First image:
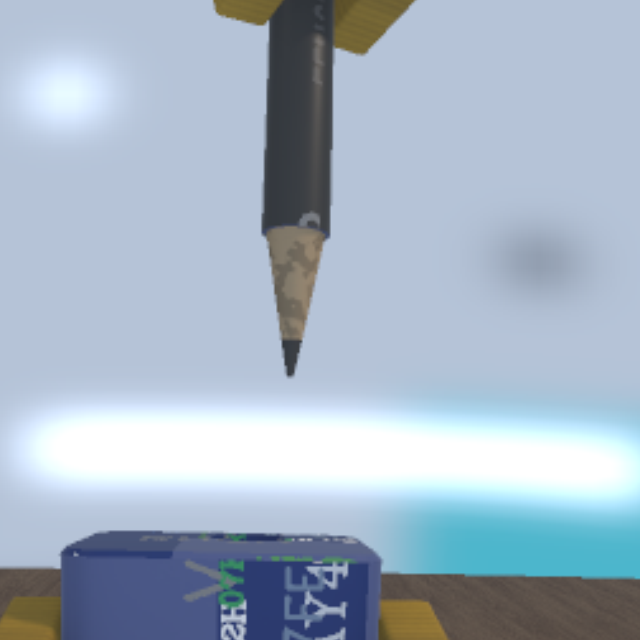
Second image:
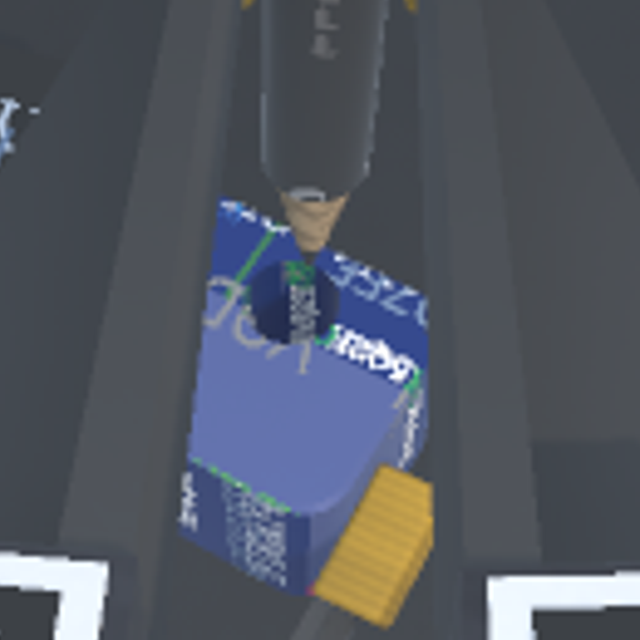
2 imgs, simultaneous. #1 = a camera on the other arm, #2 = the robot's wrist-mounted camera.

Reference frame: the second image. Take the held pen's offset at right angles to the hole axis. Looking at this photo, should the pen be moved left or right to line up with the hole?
It should be moved left.
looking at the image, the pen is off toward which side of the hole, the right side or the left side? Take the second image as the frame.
the right side
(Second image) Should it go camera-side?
No.
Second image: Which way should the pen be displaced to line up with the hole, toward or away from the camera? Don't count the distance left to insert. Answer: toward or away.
away
